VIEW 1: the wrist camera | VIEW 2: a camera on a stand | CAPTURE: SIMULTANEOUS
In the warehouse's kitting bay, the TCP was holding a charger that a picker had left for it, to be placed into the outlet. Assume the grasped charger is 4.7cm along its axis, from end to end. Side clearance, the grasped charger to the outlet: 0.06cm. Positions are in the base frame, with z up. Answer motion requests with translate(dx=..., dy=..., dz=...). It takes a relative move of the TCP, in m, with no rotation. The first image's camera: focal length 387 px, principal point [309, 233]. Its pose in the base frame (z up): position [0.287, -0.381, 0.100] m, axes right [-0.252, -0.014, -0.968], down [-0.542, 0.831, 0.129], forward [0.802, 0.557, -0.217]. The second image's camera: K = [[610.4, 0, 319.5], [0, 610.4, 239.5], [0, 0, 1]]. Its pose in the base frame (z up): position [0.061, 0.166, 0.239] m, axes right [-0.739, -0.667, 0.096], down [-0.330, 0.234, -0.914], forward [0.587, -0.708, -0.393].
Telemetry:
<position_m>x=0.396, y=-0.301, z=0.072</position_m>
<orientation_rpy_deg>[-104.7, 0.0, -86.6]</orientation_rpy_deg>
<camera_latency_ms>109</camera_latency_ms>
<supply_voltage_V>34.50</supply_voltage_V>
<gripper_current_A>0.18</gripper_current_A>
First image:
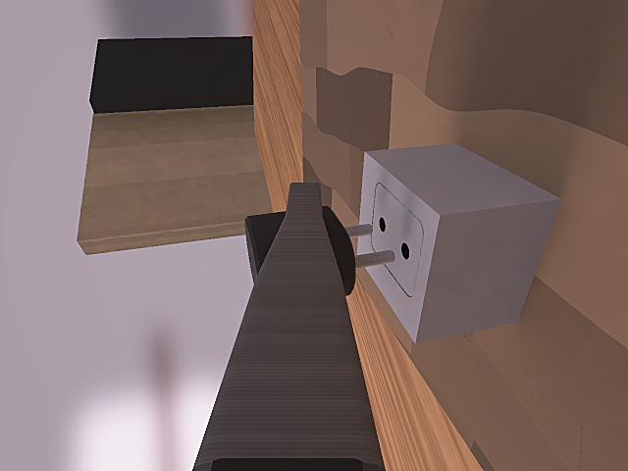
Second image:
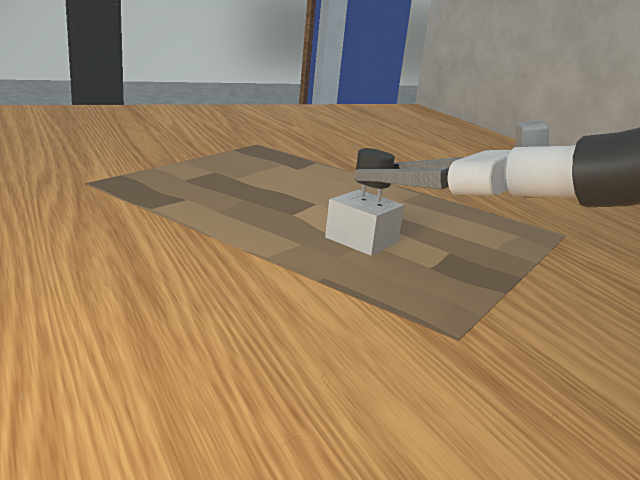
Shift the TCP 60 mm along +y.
translate(dx=0.000, dy=0.060, dz=0.000)

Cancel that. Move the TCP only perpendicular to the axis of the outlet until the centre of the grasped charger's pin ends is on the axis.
translate(dx=-0.001, dy=-0.002, dz=0.000)
